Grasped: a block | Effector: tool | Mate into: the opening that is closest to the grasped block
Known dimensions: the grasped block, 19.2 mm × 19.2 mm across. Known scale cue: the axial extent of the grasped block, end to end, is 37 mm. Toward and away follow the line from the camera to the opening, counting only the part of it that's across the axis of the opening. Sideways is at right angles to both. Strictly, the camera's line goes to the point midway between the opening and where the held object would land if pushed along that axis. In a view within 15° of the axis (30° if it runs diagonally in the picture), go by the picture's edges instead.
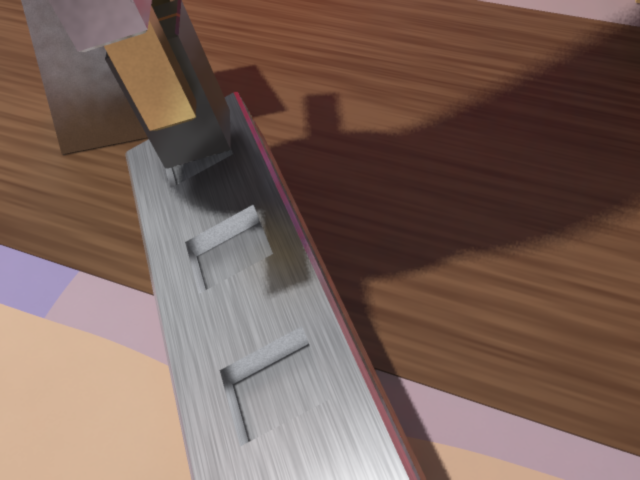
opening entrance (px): [195, 152]
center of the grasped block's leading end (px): [199, 140]
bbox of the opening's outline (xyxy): [160, 118, 232, 188]
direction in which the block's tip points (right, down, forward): [0.27, 0.68, 0.69]
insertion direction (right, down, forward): [0.37, 0.63, 0.68]

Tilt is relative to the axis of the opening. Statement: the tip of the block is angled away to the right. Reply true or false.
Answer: false

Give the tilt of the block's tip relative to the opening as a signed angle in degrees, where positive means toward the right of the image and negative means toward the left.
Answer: -6°

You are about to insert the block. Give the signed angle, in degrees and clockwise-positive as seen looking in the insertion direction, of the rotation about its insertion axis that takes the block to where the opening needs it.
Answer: -12°

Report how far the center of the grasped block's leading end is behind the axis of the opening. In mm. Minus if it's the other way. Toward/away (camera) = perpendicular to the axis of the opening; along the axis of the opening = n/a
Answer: -2.8

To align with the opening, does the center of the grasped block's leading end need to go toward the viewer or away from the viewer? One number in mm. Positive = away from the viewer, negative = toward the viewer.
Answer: 2.8
